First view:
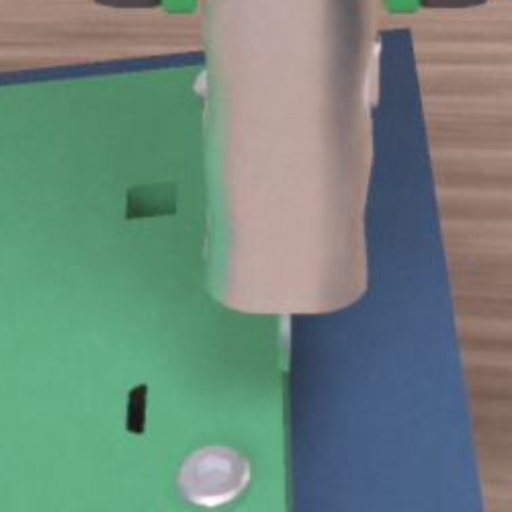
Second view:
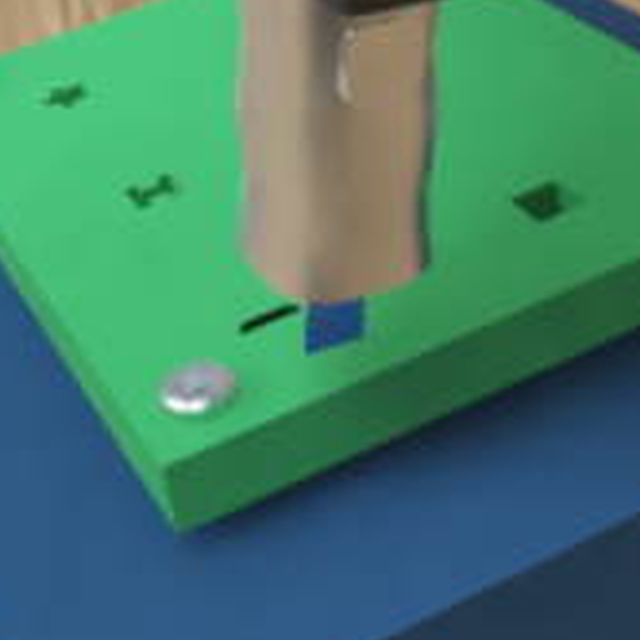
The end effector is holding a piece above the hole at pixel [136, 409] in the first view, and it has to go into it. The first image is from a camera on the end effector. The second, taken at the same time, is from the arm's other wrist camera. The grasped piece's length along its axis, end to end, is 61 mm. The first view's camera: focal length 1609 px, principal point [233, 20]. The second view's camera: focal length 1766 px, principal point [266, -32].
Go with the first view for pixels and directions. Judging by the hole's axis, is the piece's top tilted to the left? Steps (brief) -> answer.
Bottom at [283, 353]
30 mm back along its center line: [288, 25]
If it were straight, that would be at [233, 57]
The difference has a component of 64.0 px to the right
At about 13.72 px/mm, that's 64.0 / 13.72 = 4.7 mm
Its top leans asin(4.7 / 30) = 9° that way, so its bottom points to the left
=> No
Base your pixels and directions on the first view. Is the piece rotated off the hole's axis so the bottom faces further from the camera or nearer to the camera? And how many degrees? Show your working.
If it were straight, the piece would be seen about 45° from end-on
It's seen about 52° from end-on
Its top leans 52 - 45 = 7° further from the camera, so its bottom points nearer to the camera
=> 7° nearer
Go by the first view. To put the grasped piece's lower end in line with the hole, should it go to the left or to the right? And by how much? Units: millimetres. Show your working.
Bottom at [283, 353], hole at [136, 409]
Gap along the axis ≈ 4.6 mm
Pushed straight in, it lands at [289, 392]
Its miss has a component of 153.5 px to the right
Scale that way ≈ 11.96 px/mm
Offset = 153.5 / 11.96 = 12.8 mm
=> 12.8 mm left
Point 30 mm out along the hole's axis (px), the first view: [67, 128]
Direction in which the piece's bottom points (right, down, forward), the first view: [0.00, 0.90, 0.44]
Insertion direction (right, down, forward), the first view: [0.14, 0.82, 0.55]
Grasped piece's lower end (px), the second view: [332, 343]
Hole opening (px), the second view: [268, 317]
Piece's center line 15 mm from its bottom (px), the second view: [335, 170]
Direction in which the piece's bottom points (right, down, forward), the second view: [0.00, 0.90, 0.44]
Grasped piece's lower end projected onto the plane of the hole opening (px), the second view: [342, 393]
